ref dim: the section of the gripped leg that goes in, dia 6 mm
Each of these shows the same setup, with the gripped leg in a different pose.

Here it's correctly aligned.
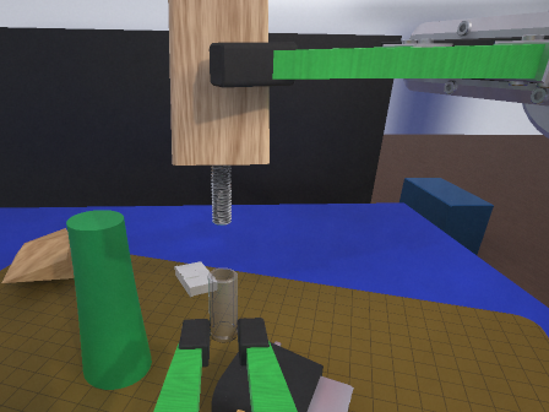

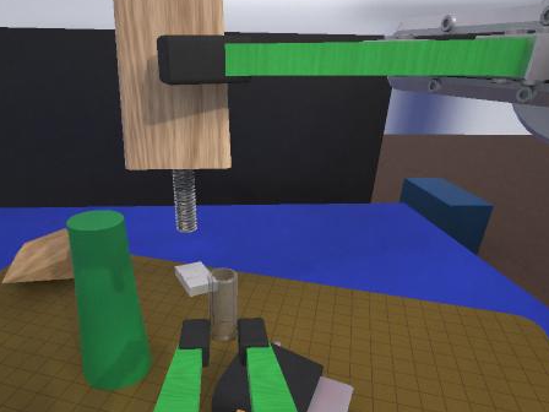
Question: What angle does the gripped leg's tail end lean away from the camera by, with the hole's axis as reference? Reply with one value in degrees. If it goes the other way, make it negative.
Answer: 0
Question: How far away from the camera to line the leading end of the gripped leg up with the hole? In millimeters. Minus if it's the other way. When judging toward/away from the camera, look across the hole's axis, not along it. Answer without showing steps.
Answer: 7.2
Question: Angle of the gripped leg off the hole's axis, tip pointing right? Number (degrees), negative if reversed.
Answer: 0
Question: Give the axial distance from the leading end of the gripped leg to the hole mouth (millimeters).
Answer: 19.7

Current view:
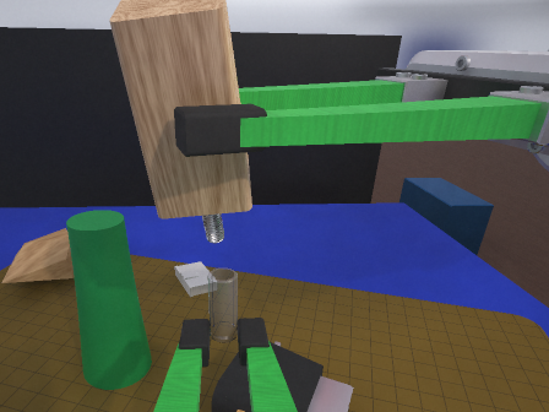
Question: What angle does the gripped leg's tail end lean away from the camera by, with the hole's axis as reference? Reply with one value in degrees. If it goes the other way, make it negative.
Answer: -20
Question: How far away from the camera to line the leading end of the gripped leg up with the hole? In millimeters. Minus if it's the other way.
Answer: -3.3
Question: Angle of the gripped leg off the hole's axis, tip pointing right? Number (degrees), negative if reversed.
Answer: 7
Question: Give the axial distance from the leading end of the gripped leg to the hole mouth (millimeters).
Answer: 12.0

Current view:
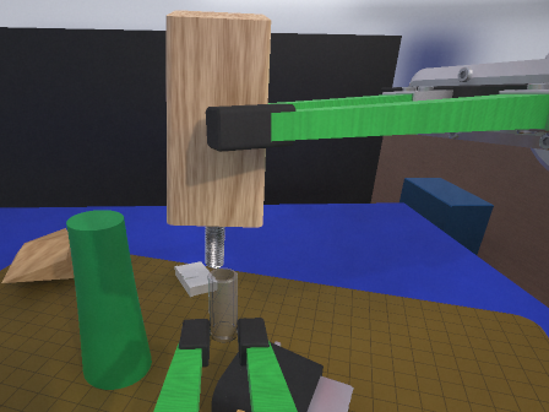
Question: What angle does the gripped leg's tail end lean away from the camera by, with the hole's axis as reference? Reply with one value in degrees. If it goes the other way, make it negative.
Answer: -7
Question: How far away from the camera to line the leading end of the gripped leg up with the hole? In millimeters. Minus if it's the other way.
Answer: 3.0
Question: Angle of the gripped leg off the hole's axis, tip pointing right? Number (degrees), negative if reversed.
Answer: -2
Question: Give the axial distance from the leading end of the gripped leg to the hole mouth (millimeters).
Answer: 5.9

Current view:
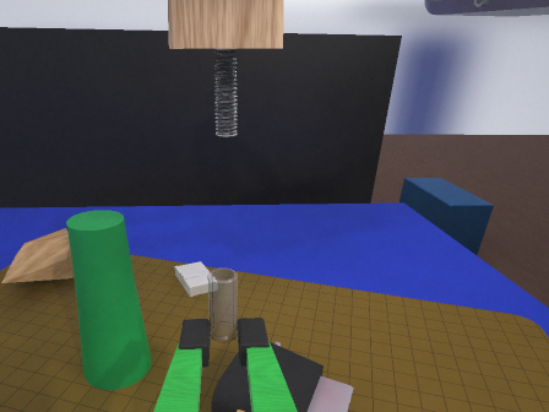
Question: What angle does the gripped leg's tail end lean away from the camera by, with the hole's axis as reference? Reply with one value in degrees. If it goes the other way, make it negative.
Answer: -1
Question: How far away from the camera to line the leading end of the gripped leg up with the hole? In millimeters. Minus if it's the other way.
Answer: 2.9
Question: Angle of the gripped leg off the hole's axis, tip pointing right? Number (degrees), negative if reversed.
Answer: 0
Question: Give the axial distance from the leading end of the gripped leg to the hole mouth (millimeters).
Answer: 45.1

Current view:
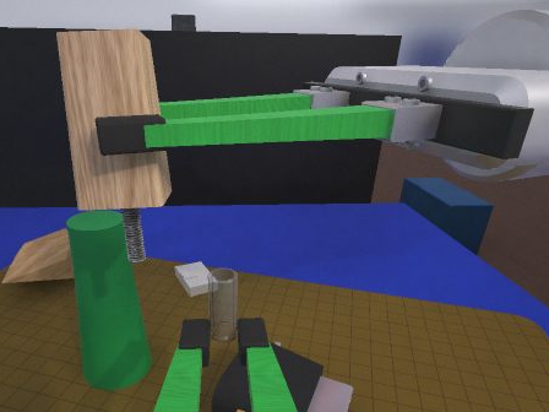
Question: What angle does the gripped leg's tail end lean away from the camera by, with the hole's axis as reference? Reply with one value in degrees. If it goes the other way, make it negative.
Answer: 7
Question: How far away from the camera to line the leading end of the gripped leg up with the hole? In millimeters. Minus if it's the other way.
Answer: -10.6
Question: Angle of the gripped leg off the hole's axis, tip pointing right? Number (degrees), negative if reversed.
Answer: 1
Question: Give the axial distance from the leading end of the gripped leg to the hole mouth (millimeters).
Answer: 2.4
